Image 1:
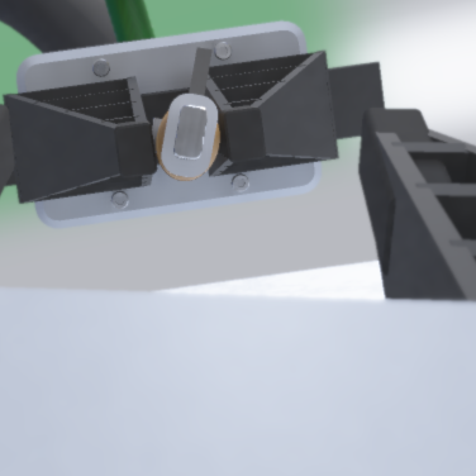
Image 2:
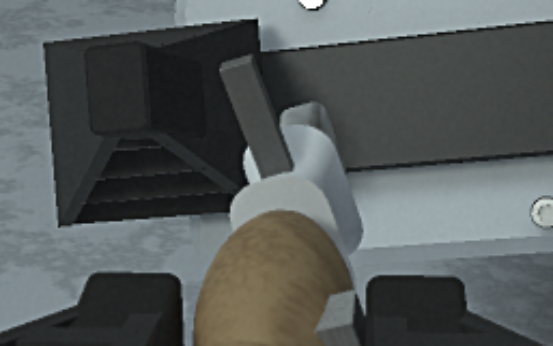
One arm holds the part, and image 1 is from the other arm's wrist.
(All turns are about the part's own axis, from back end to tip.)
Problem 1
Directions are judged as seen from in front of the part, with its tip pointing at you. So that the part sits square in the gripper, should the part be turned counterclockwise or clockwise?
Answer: Counterclockwise
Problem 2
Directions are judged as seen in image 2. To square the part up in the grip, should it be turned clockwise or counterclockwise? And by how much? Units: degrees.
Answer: 18 degrees clockwise
